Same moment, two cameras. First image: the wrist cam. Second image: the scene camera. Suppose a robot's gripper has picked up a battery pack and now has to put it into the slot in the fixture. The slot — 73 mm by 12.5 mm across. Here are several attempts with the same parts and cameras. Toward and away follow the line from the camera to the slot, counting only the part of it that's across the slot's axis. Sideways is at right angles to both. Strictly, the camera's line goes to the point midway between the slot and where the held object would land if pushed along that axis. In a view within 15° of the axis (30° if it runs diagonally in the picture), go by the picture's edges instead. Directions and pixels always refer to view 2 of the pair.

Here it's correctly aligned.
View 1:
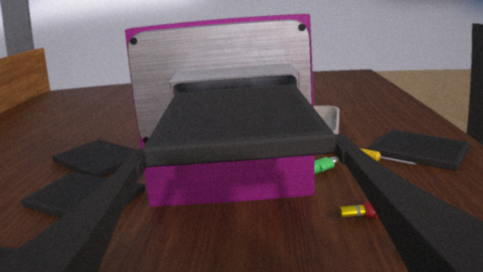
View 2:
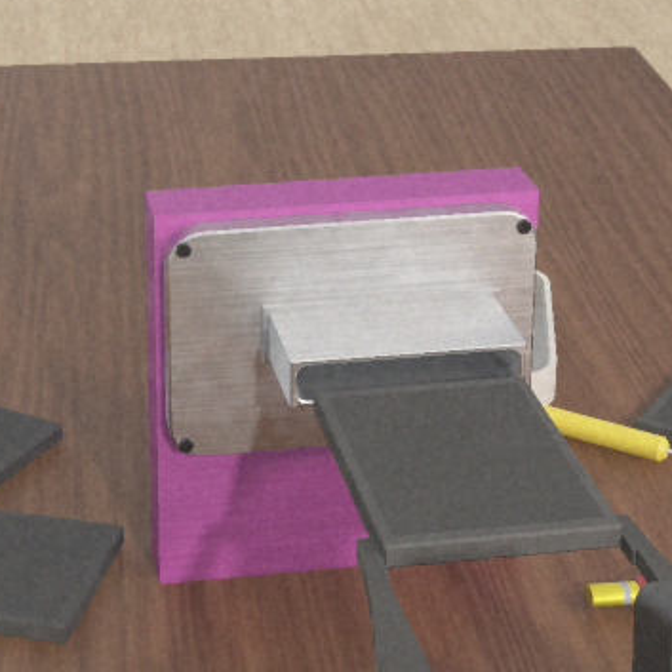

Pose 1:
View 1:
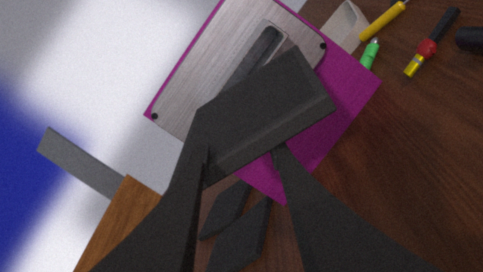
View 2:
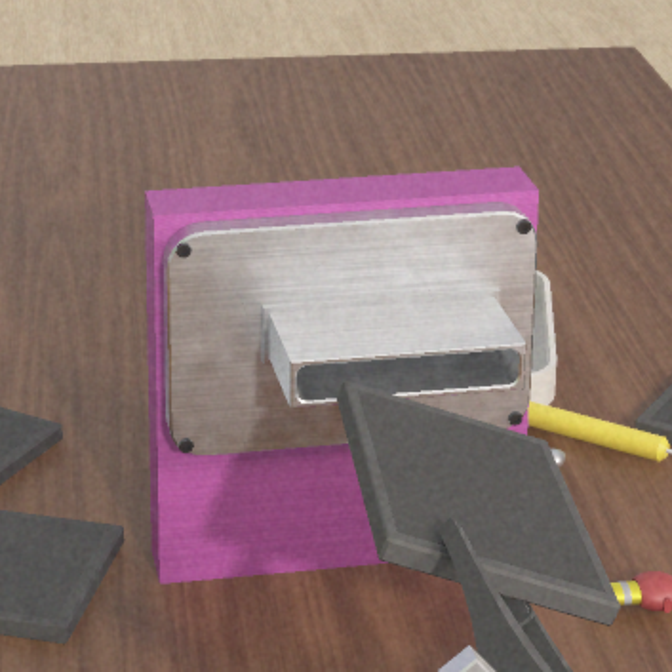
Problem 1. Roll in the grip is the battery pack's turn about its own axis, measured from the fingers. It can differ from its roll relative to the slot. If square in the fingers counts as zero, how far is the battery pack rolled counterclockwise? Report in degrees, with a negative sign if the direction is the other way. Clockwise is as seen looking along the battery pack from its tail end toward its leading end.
30

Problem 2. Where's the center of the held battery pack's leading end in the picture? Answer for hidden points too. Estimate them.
[442, 419]

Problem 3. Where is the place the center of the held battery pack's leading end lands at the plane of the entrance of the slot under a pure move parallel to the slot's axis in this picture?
[417, 375]

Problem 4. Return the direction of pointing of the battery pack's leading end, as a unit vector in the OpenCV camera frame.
[-0.06, -0.32, 0.94]

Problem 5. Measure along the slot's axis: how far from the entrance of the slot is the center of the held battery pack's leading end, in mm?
30 mm

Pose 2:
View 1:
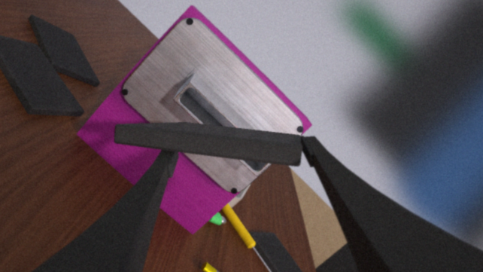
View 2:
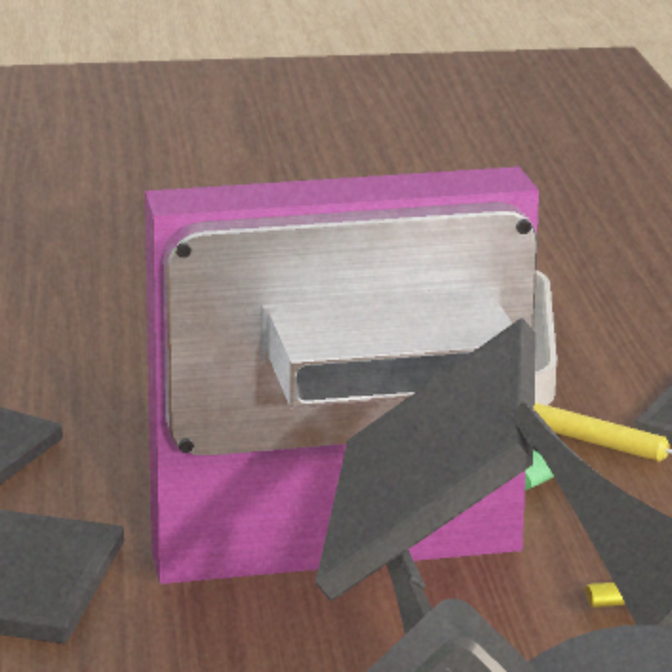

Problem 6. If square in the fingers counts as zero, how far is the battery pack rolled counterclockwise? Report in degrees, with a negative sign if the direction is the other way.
-10

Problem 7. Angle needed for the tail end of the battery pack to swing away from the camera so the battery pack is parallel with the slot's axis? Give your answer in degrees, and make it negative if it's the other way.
12

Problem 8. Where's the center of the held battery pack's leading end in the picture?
[440, 387]

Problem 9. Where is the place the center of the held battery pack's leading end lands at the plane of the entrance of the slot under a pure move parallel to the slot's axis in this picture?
[412, 339]

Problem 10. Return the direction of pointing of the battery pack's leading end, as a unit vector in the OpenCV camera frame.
[0.16, -0.25, 0.95]

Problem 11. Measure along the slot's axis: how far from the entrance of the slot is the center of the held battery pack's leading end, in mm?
34 mm

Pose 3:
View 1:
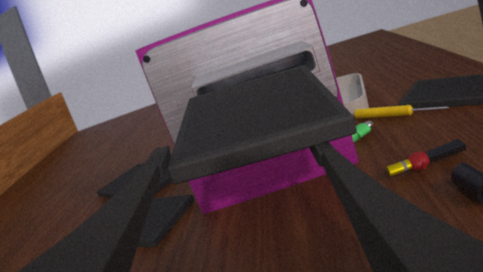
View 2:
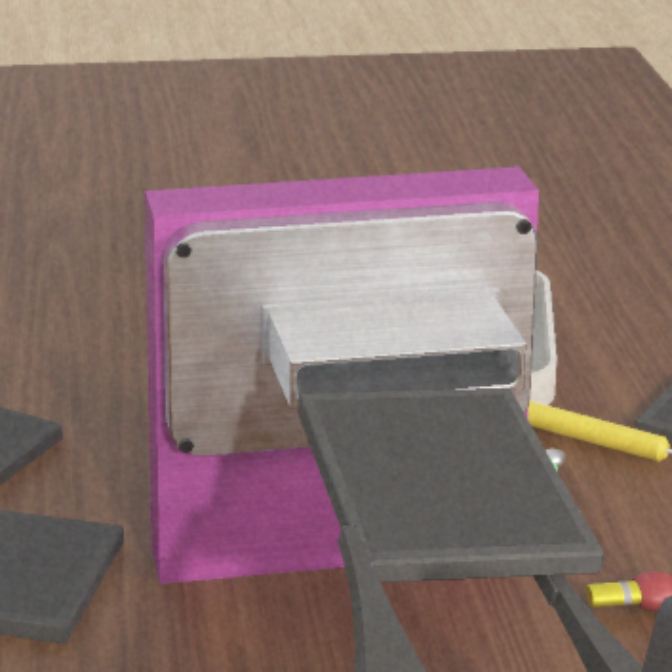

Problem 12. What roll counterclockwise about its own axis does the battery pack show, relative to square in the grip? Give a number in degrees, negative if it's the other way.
12

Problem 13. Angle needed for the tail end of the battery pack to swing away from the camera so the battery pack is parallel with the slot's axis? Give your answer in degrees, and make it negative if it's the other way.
-2

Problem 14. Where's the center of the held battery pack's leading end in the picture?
[404, 399]

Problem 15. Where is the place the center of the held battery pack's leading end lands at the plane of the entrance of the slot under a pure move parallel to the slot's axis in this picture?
[391, 376]

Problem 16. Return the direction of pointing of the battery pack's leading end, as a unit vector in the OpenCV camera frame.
[-0.15, -0.36, 0.92]

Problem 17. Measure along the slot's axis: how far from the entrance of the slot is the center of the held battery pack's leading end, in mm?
16 mm

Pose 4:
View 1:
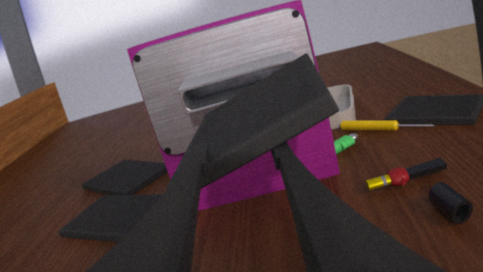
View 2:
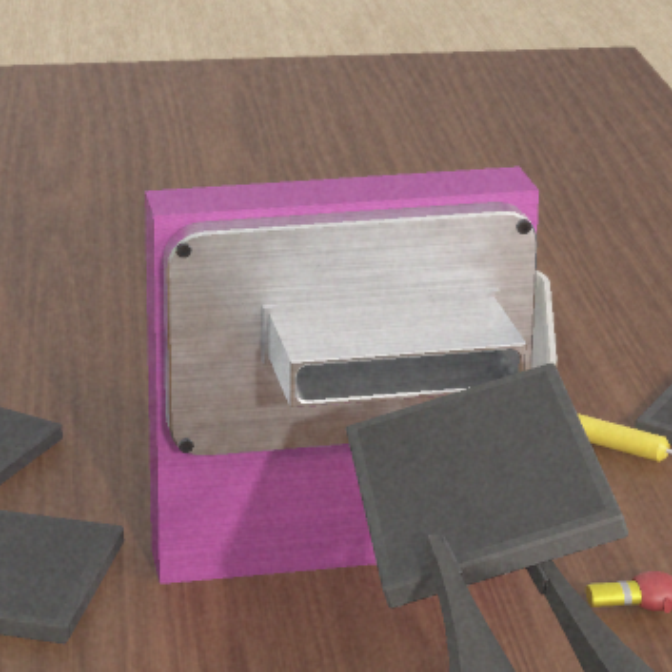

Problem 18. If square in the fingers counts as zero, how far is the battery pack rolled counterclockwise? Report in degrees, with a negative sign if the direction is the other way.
29

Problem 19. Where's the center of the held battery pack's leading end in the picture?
[451, 402]

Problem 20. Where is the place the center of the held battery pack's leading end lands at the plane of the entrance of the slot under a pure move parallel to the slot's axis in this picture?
[435, 374]

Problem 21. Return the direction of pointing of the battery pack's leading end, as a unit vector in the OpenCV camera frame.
[-0.05, -0.33, 0.94]

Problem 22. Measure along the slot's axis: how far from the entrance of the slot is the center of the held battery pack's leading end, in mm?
20 mm

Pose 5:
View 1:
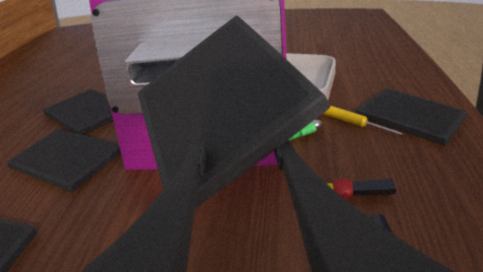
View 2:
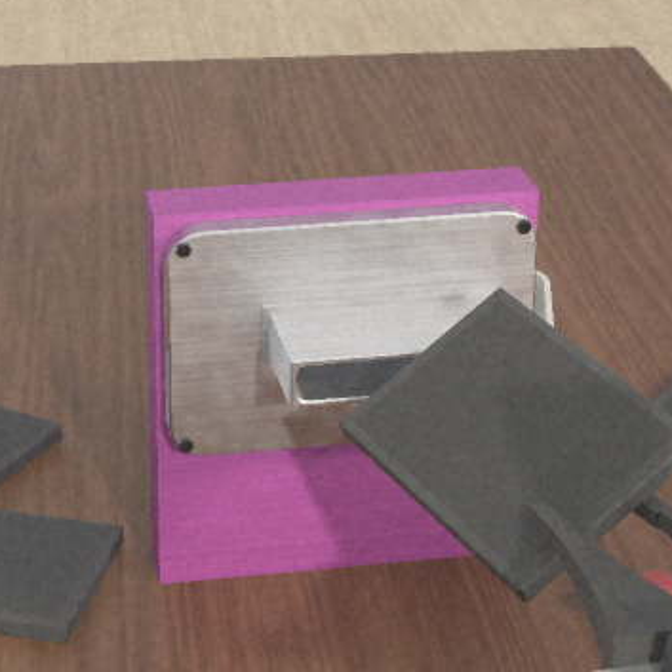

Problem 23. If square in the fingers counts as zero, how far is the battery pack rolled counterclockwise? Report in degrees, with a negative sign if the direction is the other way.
29

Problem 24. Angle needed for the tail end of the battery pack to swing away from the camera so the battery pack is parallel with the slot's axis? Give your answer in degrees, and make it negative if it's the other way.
-16

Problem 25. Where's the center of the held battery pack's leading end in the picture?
[422, 359]

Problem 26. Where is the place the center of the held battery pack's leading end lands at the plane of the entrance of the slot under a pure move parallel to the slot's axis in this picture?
[415, 347]

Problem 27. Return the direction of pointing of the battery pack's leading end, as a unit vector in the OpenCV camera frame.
[-0.49, -0.38, 0.78]

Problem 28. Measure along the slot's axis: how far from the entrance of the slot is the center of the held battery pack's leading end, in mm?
9 mm
